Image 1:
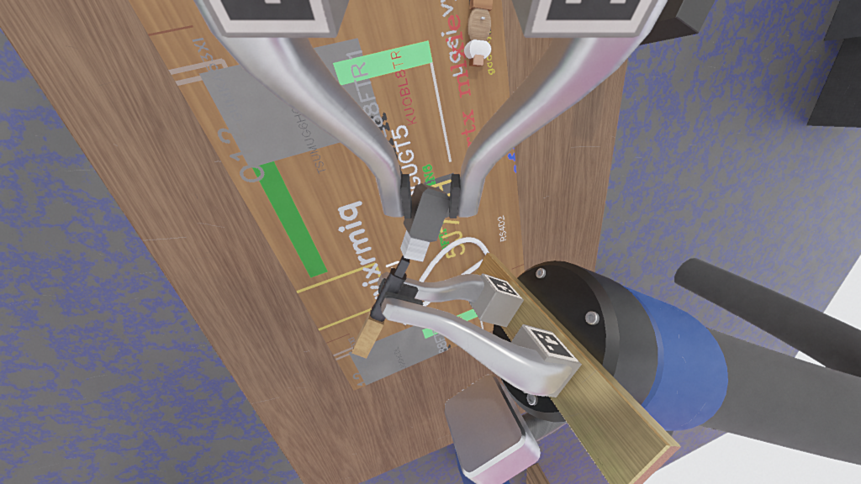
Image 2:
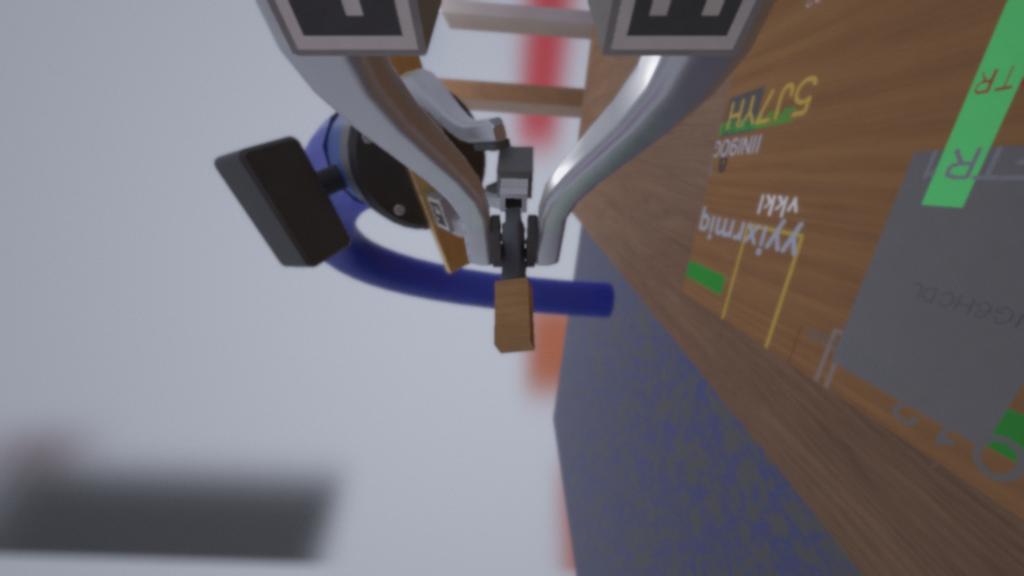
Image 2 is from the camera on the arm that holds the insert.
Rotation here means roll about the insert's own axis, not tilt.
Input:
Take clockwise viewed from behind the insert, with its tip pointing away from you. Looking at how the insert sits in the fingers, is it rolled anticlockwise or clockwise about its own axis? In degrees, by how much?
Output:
anticlockwise, 13°

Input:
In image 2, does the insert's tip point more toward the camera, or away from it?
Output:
away

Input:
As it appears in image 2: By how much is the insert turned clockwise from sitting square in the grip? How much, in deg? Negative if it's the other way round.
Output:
-13

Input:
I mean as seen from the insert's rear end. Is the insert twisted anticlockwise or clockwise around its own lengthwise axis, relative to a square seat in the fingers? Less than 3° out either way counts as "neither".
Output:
anticlockwise
